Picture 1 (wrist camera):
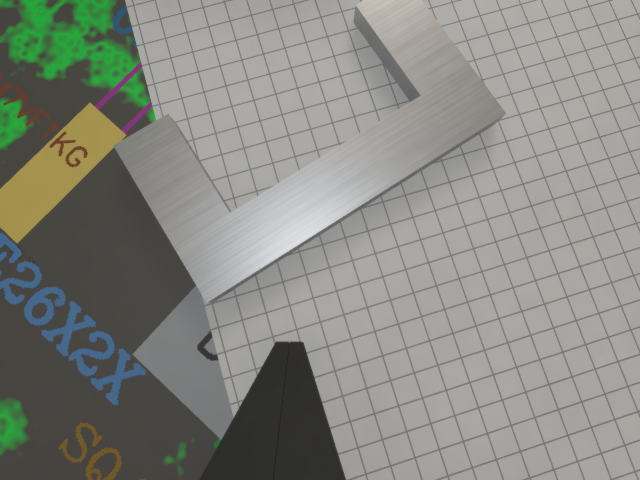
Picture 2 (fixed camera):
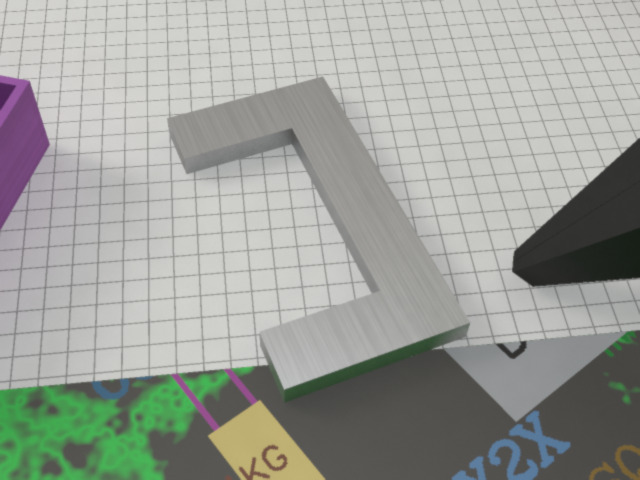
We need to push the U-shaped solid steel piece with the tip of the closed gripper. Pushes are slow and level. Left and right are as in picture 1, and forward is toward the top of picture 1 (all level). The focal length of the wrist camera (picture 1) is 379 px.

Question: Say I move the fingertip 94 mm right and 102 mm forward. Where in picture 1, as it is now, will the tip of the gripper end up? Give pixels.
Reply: (510, 107)

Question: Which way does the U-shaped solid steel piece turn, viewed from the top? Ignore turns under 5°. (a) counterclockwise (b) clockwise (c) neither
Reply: c
